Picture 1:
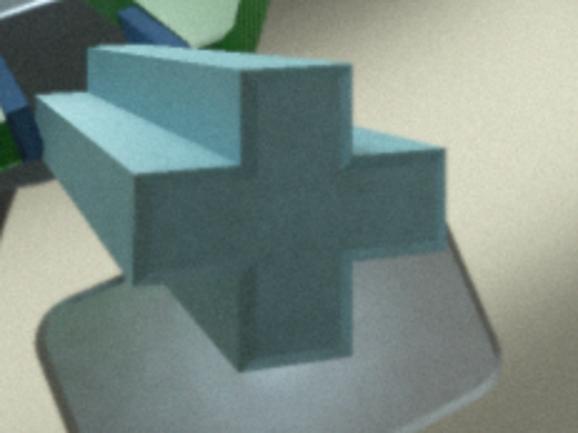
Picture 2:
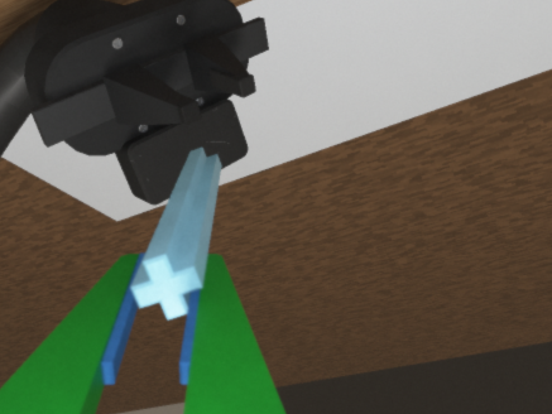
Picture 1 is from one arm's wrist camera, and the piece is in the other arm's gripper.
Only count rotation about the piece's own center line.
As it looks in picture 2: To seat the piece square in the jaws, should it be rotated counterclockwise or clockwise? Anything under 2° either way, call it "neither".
clockwise
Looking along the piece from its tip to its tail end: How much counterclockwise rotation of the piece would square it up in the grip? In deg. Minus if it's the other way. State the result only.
20
